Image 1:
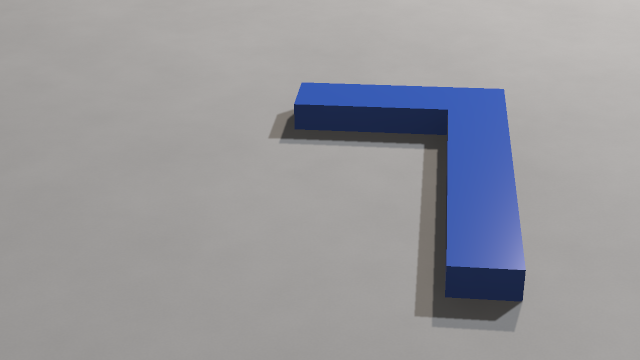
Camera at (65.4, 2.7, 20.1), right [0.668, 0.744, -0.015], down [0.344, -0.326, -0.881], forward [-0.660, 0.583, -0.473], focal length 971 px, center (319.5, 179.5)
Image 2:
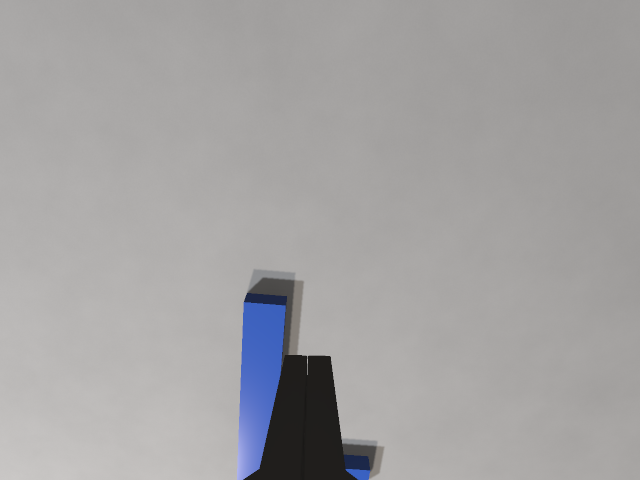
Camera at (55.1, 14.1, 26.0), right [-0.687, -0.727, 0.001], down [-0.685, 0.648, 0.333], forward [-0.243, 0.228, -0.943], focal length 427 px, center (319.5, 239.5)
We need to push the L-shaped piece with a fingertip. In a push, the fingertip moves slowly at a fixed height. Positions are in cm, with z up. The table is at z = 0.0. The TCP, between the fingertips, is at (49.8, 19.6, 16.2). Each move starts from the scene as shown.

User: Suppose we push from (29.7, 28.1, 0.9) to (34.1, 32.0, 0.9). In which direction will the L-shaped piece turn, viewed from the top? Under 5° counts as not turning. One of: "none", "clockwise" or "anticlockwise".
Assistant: clockwise

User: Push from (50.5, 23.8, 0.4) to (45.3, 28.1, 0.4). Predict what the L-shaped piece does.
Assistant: It slides along with almost no turn.

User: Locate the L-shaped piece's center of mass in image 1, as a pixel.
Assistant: (442, 152)

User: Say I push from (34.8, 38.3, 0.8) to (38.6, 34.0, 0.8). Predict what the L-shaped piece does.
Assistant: It slides along with almost no turn.

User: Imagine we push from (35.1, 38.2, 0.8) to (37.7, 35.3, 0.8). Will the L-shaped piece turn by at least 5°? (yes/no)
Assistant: no

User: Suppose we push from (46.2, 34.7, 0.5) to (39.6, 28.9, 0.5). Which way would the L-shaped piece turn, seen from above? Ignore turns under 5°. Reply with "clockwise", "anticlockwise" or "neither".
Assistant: clockwise

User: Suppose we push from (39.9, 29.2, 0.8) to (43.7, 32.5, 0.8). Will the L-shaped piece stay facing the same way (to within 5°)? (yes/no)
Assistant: no

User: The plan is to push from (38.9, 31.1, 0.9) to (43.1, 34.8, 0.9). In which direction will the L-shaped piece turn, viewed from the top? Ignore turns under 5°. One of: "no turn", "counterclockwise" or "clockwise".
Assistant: no turn
